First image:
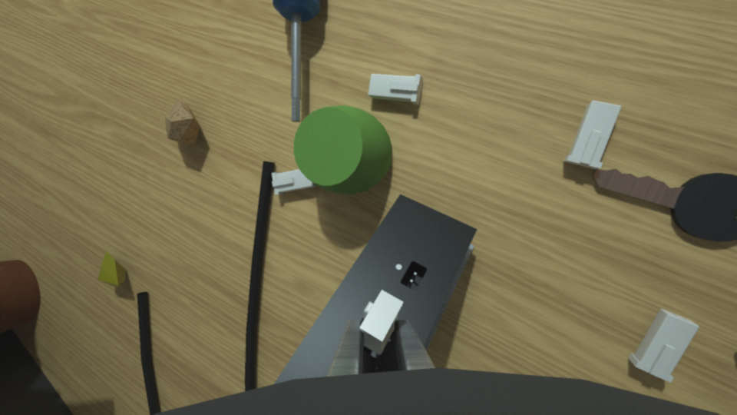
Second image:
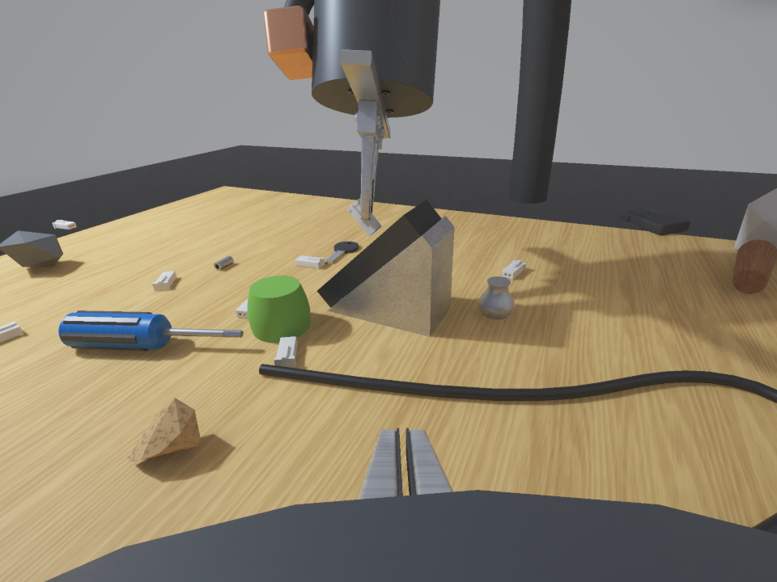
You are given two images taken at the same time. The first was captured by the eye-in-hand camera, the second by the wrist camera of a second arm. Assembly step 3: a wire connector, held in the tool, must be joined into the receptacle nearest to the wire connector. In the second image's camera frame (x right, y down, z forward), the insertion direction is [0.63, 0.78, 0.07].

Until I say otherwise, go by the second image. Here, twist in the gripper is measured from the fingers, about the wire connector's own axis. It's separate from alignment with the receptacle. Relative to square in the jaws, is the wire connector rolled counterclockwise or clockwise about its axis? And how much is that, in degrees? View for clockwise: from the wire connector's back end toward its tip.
Clockwise, 31°
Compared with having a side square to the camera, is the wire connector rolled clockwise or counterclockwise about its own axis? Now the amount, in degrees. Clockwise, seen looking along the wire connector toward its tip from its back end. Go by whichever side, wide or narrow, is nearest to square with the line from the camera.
Can't tell exactly from this view: probably between 60° clockwise and 28° clockwise. A closer look or another angle would help.
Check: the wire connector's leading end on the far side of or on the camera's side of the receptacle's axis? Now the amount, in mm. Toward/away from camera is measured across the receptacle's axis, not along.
Far side, 0.1 mm
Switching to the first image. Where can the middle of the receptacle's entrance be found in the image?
[378, 340]
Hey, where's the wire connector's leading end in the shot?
[379, 336]
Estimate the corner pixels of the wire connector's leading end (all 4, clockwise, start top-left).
[378, 317], [395, 327], [380, 355], [363, 345]
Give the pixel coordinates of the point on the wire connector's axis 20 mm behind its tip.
[381, 315]
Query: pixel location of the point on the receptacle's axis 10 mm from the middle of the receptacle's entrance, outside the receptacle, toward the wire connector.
[379, 332]
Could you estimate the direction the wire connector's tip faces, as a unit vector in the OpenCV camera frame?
[0.00, 0.56, 0.83]
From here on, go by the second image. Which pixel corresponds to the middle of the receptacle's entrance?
[380, 237]
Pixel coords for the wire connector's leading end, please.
[375, 231]
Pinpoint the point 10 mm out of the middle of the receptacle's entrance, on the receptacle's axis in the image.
[370, 224]
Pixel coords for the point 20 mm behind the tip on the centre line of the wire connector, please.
[354, 205]
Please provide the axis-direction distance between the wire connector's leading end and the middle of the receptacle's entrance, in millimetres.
4.8 mm
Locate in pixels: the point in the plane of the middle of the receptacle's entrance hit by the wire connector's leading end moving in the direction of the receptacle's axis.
[380, 237]
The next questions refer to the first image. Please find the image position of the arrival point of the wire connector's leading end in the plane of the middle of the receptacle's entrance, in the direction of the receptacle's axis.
[379, 339]
